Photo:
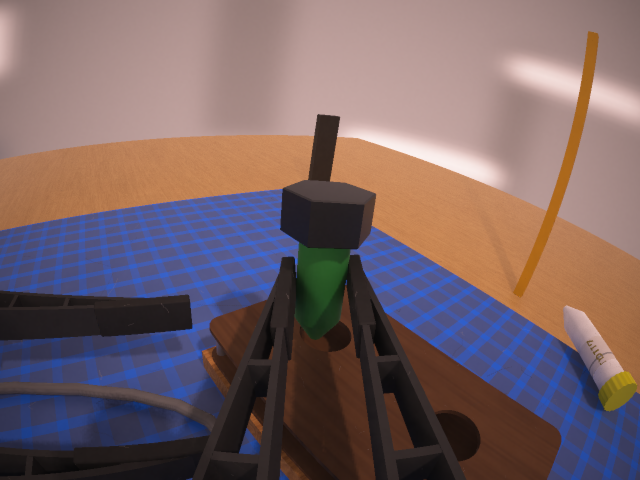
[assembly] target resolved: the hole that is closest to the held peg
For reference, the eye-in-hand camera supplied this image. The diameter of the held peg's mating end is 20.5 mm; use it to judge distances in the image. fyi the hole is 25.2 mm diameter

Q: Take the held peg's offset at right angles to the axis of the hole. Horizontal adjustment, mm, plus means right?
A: 4.7 mm
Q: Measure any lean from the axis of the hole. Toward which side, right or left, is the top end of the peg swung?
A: left
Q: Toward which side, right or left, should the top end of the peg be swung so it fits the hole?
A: right
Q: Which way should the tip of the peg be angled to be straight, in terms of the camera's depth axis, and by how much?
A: Away from the camera, 3°
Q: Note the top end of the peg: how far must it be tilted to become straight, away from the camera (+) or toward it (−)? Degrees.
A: -3°
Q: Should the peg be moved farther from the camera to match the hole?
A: Yes
